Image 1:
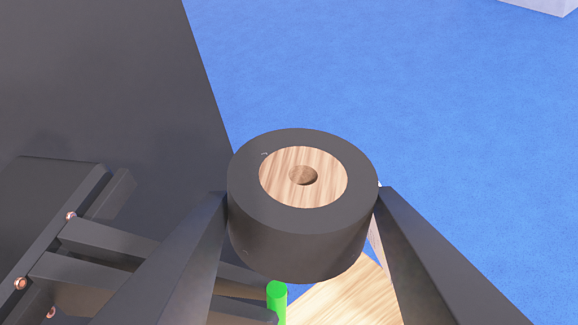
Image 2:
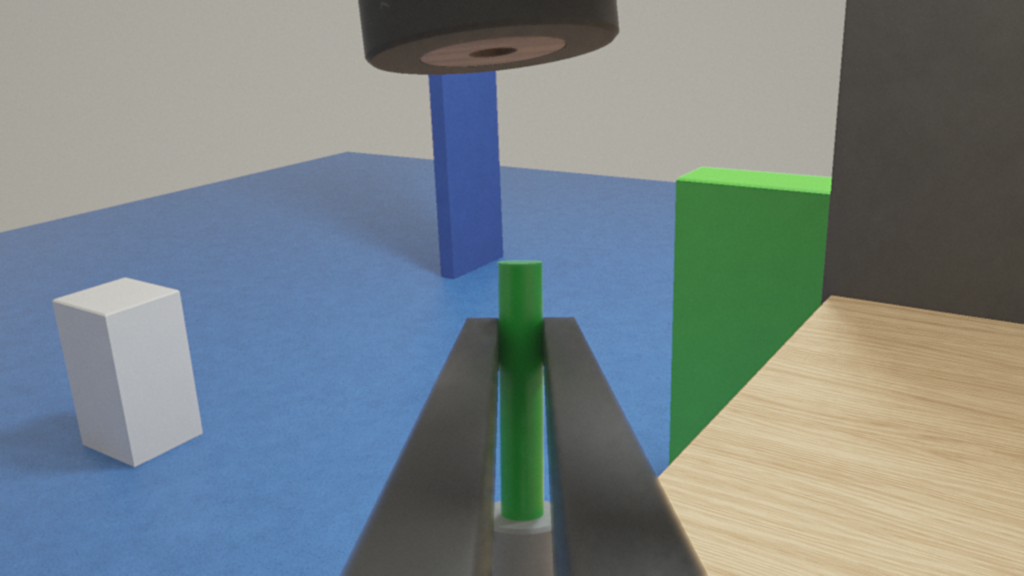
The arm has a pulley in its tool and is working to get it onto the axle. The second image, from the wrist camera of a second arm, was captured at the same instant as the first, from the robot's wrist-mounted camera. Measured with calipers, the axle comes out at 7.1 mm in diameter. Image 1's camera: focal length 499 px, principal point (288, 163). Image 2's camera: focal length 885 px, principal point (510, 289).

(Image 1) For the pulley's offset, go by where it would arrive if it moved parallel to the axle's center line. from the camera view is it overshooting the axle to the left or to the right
to the right
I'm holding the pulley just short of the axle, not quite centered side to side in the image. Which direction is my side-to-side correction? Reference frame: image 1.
Leftward.
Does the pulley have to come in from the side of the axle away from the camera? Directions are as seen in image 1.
Yes
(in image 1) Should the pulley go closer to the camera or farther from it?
Closer
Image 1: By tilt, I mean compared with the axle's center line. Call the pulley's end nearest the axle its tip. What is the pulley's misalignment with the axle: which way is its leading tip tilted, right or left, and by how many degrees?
Left, 3 degrees
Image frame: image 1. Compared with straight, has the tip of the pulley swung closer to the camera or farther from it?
closer
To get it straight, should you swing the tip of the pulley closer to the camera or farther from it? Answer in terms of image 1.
farther
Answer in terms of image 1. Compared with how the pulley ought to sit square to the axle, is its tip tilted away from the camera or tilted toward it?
Toward it
